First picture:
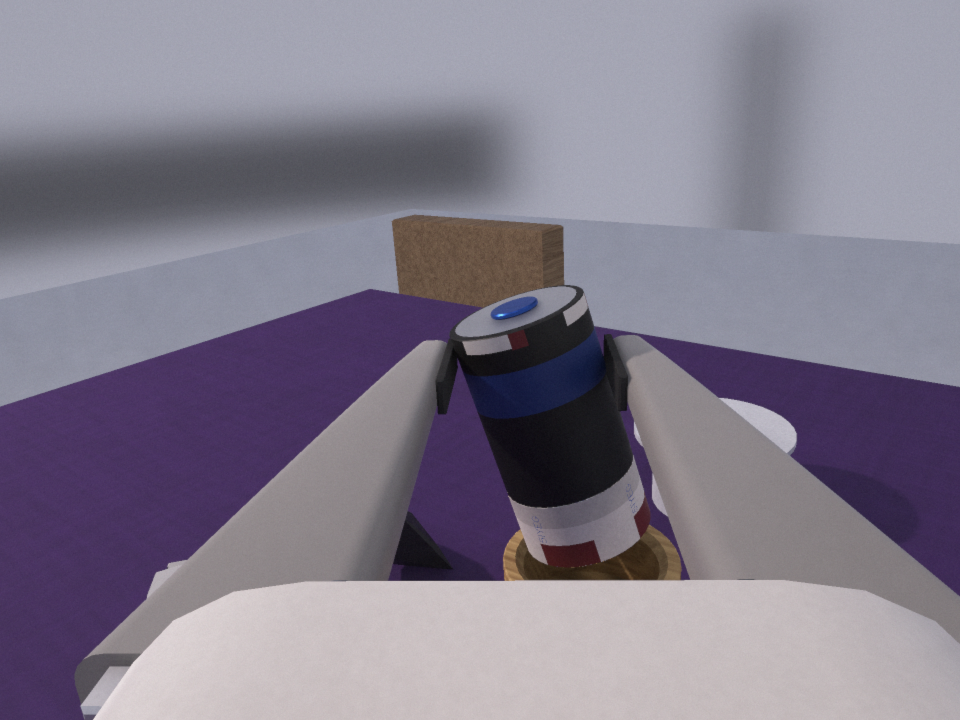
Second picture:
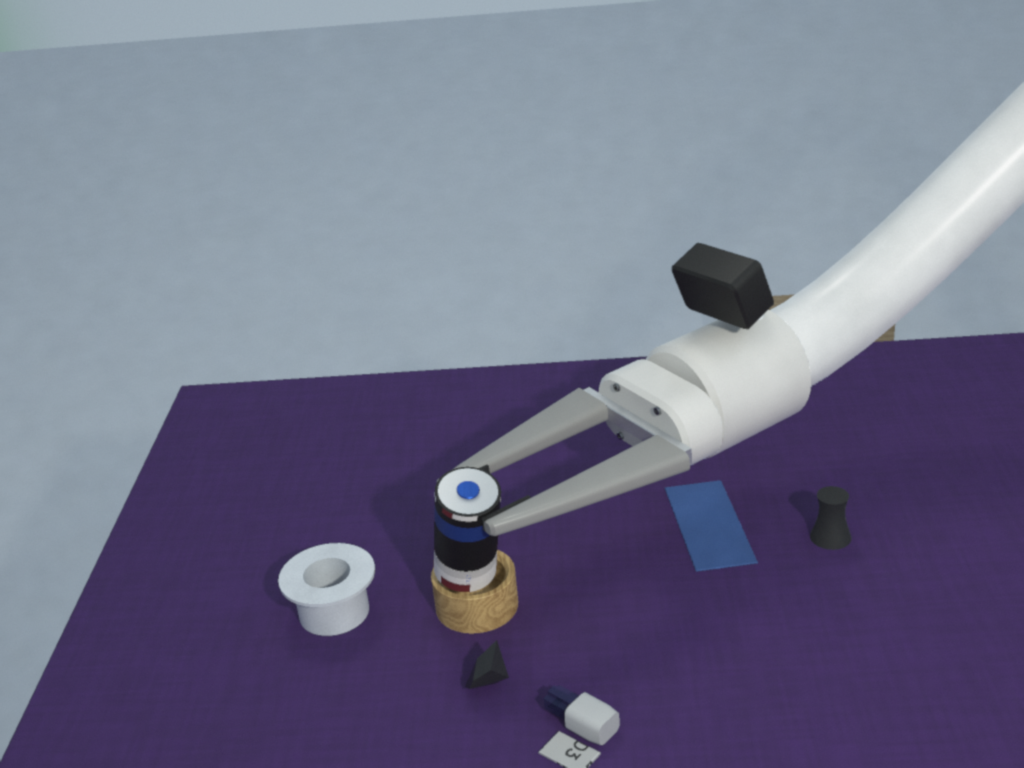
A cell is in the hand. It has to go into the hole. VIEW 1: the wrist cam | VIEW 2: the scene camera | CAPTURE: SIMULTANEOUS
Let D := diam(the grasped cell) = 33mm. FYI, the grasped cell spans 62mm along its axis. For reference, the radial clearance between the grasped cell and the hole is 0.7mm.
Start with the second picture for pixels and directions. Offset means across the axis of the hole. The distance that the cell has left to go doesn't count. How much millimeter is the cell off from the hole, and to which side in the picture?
4 mm to the left
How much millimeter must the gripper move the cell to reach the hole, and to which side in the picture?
4 mm to the right
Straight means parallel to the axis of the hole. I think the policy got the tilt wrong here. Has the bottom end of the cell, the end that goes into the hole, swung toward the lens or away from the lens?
away
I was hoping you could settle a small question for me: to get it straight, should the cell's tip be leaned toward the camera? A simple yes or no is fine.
Yes
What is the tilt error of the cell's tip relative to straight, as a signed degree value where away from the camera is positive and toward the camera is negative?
+14.5°
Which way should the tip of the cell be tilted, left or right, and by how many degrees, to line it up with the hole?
Right, 6.0 degrees
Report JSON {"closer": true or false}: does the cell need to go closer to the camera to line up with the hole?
{"closer": false}
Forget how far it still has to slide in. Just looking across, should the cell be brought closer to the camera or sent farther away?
farther away
